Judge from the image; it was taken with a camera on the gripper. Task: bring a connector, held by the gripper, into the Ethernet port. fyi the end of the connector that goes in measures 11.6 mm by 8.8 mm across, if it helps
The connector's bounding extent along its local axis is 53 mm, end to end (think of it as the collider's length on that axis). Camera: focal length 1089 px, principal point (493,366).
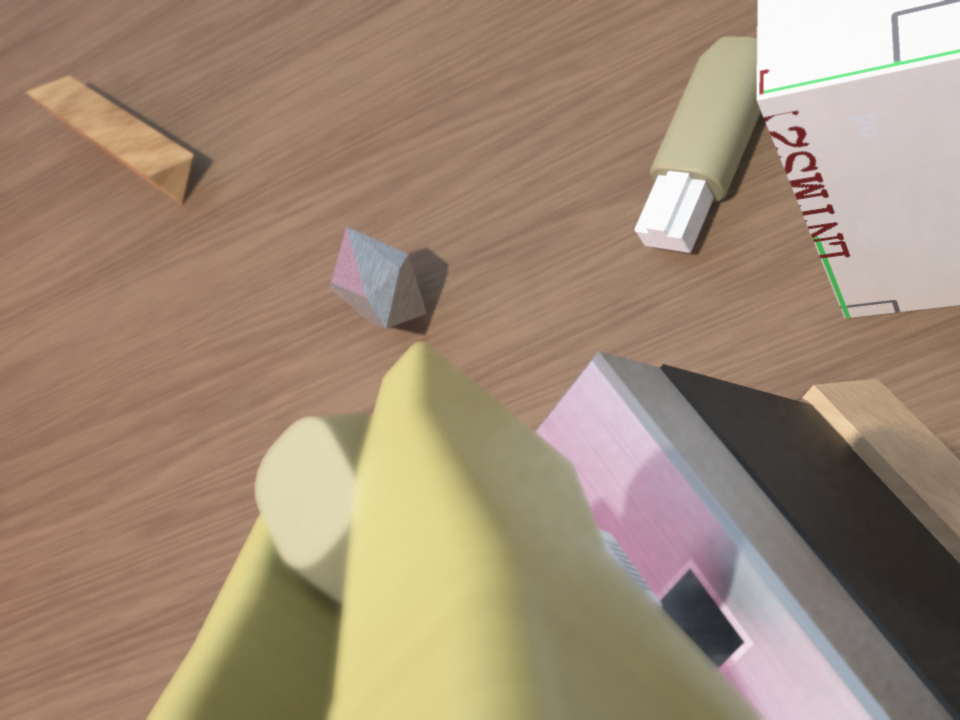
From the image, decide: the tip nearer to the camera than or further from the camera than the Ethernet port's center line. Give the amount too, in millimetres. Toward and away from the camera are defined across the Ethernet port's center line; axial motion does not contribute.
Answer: further, 3 mm
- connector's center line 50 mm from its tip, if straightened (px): (270,574)
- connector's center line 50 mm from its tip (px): (326,497)
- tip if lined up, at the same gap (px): (641,621)

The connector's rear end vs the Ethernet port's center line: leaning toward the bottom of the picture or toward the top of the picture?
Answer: up

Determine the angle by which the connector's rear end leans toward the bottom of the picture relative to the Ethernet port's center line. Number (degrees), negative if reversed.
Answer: -8

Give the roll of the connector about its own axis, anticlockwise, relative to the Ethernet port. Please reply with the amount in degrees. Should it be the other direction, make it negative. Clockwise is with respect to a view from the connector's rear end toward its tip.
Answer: 1
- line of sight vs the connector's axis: 32°
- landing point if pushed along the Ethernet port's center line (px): (676,588)
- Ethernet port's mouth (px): (700,621)

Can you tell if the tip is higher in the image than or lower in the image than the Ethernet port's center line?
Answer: higher

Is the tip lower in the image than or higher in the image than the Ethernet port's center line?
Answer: higher

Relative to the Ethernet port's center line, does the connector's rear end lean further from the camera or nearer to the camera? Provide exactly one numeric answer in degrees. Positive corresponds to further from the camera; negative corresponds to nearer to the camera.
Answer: -8

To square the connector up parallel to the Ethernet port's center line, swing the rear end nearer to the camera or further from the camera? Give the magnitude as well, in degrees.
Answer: further, 8°
